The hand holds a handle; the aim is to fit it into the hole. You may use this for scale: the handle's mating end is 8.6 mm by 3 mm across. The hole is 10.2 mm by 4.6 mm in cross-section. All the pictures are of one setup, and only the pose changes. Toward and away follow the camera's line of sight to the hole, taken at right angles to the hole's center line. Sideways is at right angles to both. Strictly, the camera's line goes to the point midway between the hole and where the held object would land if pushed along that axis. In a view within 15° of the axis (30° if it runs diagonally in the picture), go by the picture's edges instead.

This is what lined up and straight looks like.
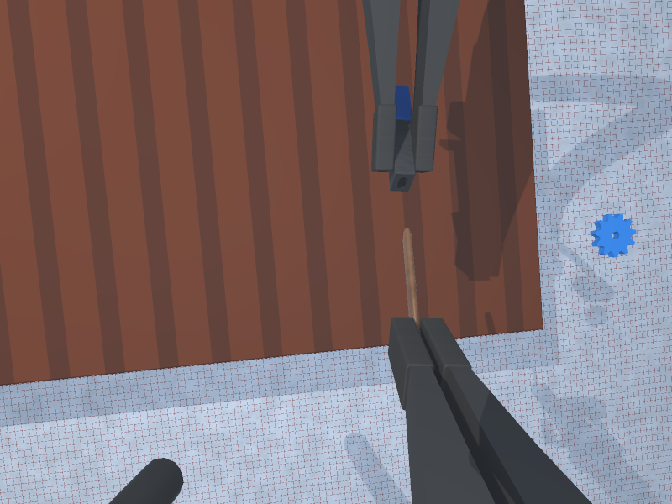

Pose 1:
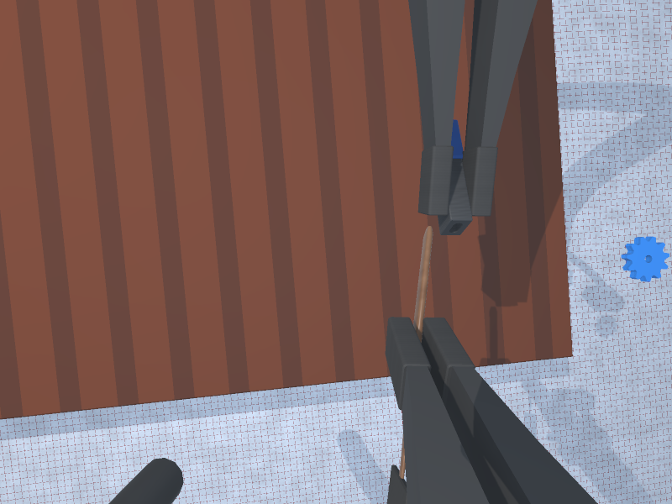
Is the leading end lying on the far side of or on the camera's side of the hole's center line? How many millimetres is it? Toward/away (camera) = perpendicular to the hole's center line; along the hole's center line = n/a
Camera's side, 6 mm
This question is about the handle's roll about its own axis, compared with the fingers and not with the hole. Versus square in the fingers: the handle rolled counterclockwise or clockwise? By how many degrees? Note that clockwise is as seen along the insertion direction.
Counterclockwise, 1°
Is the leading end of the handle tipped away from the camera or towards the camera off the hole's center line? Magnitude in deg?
Towards, 2°
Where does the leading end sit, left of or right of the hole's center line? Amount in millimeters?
Left, 12 mm
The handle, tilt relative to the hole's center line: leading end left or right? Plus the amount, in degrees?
Right, 12°
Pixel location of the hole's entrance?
(455, 228)
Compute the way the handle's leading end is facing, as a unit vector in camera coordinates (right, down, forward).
[0.19, -0.93, 0.30]
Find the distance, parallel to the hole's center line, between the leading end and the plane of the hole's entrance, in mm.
1 mm

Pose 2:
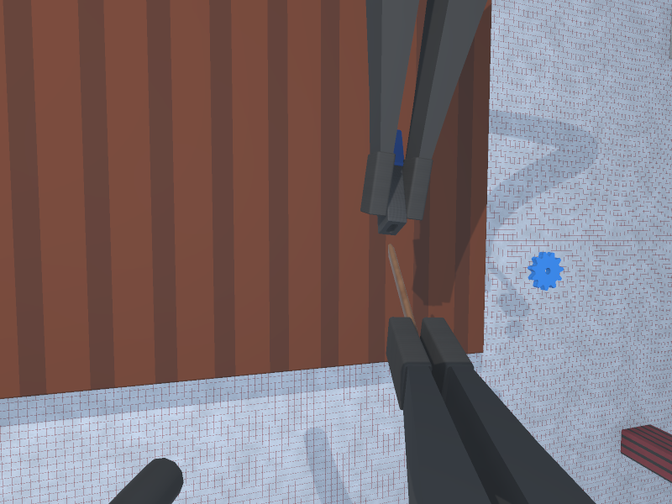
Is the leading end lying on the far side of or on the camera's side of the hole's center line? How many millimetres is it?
Far side, 4 mm
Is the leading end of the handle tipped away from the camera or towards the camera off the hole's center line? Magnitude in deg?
Away, 16°
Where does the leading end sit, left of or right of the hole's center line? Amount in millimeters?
Left, 2 mm
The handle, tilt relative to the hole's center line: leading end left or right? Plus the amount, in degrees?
Left, 9°
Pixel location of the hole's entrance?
(392, 228)
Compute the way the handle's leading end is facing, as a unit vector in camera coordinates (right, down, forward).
[-0.10, -0.75, 0.65]
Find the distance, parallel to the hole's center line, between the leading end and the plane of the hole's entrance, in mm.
9 mm

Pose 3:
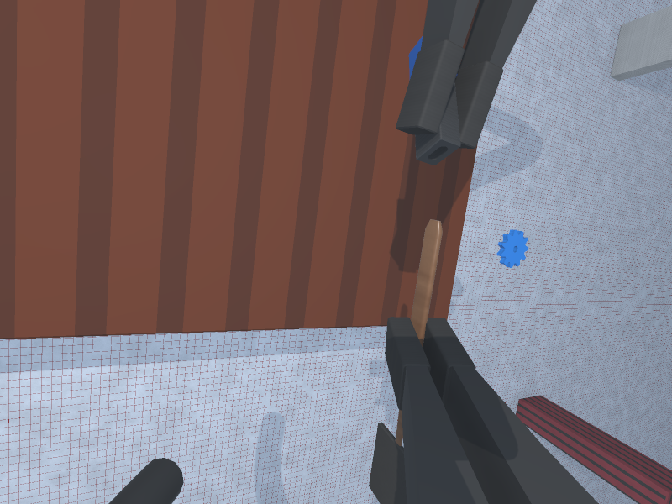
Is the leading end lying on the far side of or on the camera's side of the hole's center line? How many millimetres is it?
Far side, 3 mm
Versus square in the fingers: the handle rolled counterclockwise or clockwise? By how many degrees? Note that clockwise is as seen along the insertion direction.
Clockwise, 26°
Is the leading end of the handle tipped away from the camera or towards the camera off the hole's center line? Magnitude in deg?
Towards, 28°
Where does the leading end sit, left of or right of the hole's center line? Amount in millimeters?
Left, 3 mm
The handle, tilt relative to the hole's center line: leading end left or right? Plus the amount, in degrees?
Right, 13°
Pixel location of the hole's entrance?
(437, 153)
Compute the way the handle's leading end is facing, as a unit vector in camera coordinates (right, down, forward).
[0.10, -0.97, -0.20]
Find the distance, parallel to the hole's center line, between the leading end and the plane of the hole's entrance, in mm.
30 mm

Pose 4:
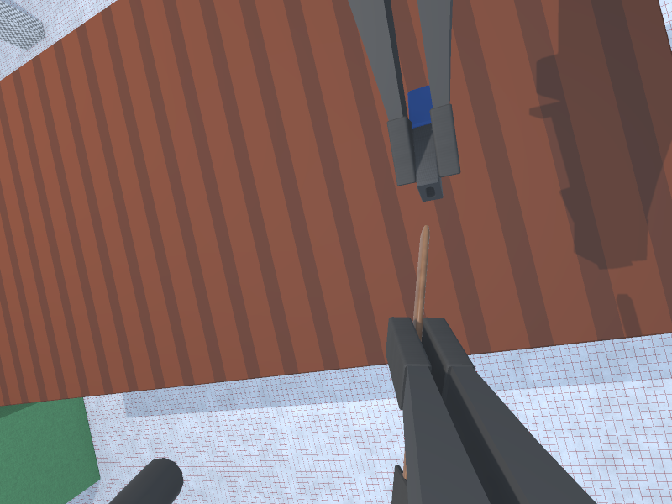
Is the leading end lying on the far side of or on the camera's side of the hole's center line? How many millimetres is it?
0 mm
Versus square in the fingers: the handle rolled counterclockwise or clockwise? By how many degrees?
0°
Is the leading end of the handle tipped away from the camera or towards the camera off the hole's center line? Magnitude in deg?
Towards, 2°
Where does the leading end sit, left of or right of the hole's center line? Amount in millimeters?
Left, 4 mm
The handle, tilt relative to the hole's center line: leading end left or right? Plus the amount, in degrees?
Right, 8°
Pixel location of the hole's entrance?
(430, 192)
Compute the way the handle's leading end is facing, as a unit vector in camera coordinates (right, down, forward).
[0.16, -0.94, 0.30]
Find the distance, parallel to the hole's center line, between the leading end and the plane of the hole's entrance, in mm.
19 mm

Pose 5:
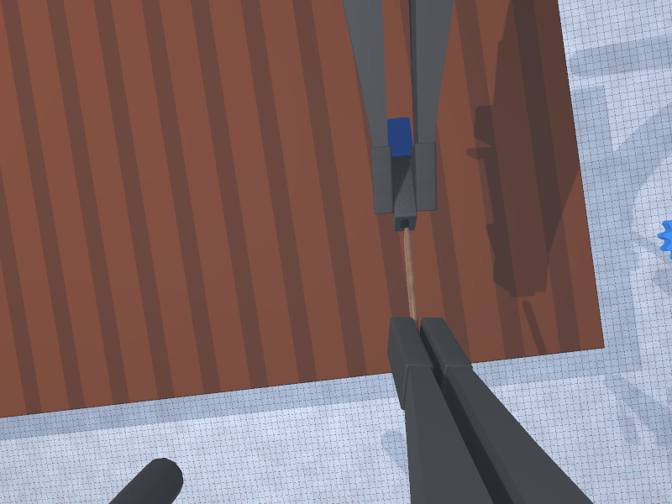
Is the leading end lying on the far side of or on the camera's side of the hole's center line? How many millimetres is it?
0 mm
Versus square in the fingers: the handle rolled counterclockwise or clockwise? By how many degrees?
Counterclockwise, 9°
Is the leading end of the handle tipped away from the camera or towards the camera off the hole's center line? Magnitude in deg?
0°
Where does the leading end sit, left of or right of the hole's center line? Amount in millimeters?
0 mm
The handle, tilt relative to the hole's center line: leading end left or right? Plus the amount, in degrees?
0°
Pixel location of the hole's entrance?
(405, 224)
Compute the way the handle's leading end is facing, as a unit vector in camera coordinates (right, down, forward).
[0.01, -0.92, 0.39]
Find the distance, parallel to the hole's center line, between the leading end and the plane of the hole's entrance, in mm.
3 mm

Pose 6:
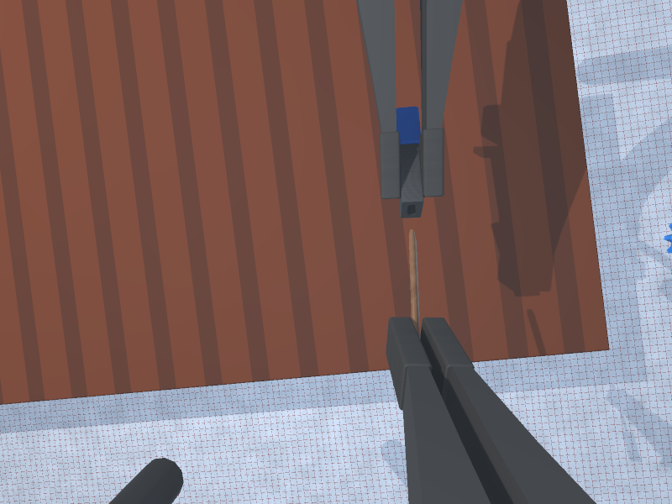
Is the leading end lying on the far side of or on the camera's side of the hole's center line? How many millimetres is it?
Far side, 3 mm
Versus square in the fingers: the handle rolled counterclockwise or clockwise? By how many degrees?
Counterclockwise, 21°
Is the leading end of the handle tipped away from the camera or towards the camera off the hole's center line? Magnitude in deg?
Away, 1°
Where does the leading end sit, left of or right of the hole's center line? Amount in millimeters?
0 mm
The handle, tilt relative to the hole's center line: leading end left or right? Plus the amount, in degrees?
Right, 2°
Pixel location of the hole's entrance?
(411, 210)
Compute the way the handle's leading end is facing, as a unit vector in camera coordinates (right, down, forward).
[0.07, -0.90, 0.42]
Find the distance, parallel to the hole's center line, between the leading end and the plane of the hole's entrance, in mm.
11 mm

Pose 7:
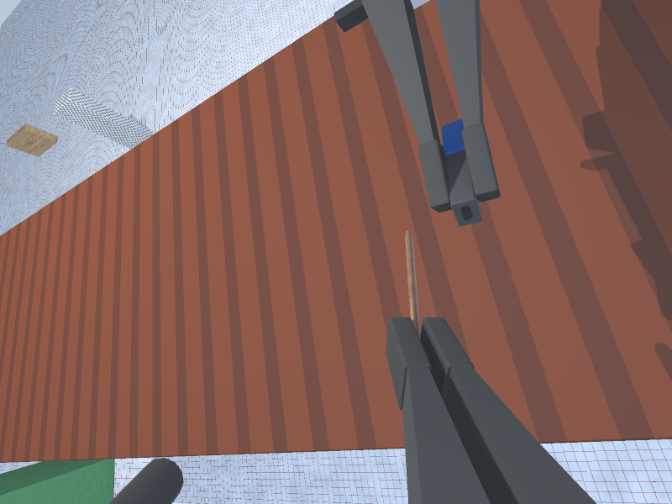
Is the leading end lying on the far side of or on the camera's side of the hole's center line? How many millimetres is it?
Far side, 9 mm
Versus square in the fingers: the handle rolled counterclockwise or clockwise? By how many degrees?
Counterclockwise, 23°
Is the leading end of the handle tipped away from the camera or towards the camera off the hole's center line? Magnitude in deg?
Towards, 11°
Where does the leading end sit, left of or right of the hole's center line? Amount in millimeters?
Left, 28 mm
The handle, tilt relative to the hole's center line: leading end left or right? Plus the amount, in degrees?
Left, 3°
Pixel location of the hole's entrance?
(466, 213)
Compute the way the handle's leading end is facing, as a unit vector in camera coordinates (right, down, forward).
[0.04, -0.89, 0.45]
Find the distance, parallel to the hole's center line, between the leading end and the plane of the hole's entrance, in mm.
2 mm
